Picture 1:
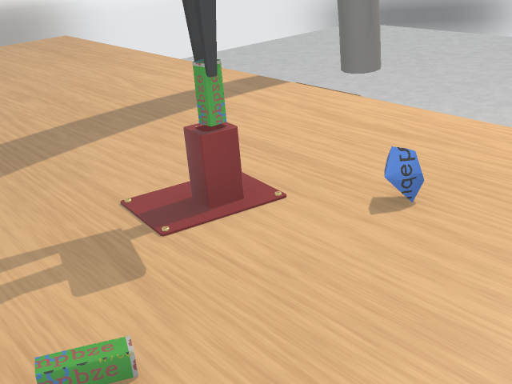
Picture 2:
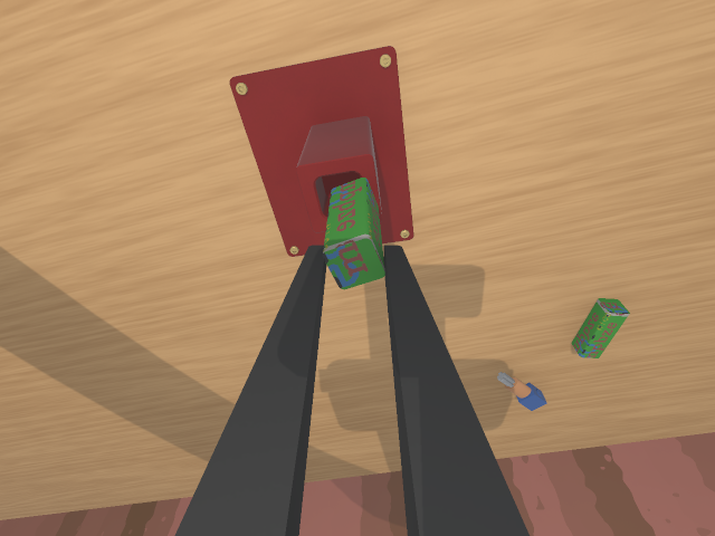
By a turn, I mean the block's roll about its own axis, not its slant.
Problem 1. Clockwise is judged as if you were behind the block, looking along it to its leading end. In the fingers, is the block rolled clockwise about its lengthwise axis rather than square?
No
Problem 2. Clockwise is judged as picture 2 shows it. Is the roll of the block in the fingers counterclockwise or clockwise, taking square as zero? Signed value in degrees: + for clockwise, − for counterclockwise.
-22
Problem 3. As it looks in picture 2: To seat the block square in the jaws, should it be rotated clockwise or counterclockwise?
Clockwise
